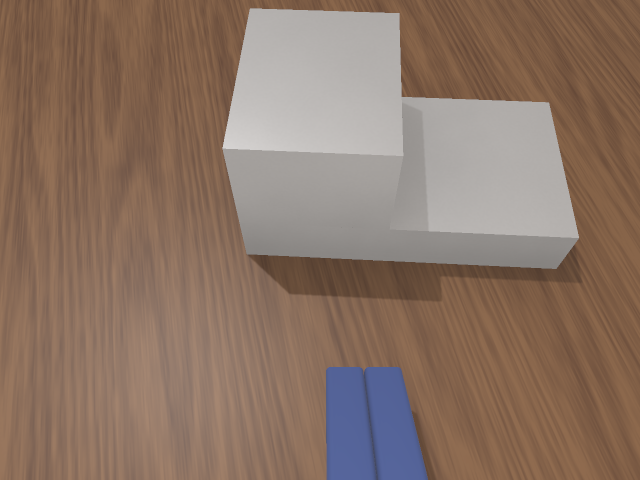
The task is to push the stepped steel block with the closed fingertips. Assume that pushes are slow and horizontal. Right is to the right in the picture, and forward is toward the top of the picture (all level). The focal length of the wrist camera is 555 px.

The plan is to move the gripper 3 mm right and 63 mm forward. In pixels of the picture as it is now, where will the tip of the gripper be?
[364, 181]

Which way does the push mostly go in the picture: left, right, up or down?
up

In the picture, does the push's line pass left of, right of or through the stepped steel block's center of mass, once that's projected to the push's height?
Through it

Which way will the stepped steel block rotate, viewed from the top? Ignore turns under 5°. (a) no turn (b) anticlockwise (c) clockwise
a

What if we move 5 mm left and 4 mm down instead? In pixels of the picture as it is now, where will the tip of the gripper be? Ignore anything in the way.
[343, 388]

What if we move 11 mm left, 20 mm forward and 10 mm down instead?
[318, 324]
